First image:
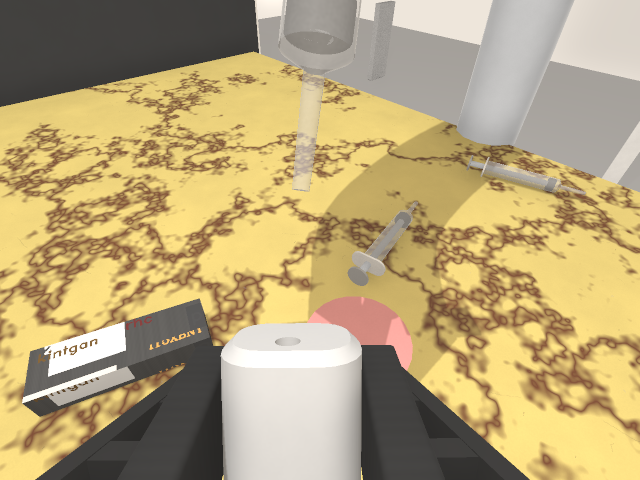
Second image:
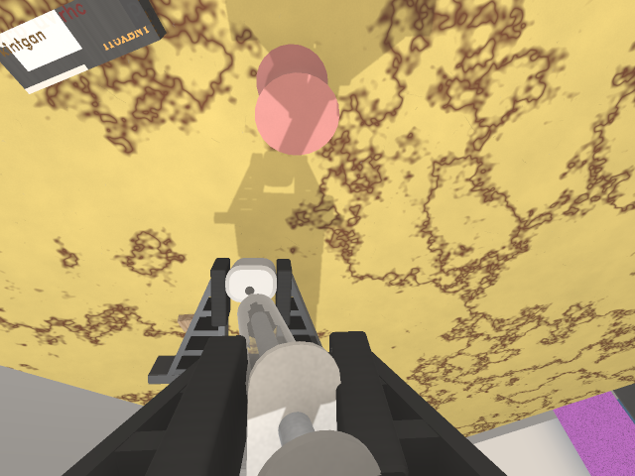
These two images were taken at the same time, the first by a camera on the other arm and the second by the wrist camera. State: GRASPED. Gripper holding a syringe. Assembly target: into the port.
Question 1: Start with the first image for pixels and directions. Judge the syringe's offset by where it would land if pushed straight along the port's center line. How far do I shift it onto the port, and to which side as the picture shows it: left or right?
2.4 mm to the left
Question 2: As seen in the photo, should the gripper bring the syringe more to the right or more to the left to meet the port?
It should bring it more to the left.
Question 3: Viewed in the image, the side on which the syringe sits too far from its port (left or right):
Right
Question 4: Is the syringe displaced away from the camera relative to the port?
Yes
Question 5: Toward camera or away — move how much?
2.9 mm toward the camera.
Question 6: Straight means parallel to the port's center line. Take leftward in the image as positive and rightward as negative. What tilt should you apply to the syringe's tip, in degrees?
-6.9°
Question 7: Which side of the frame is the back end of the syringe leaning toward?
Right
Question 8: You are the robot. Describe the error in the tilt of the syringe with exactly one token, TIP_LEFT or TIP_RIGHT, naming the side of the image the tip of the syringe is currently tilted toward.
TIP_LEFT
